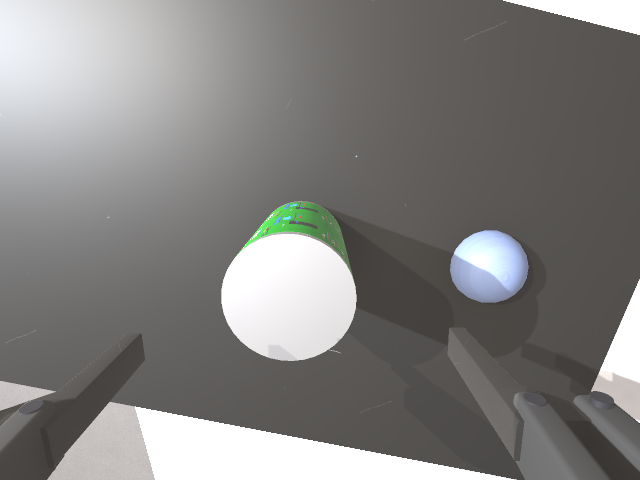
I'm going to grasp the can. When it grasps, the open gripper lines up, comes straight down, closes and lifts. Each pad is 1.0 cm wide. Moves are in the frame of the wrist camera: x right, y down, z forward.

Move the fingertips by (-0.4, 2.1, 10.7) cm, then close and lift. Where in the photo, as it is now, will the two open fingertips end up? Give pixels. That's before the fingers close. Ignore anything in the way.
(217, 331) and (383, 328)

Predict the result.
It slips out as the fingers close.
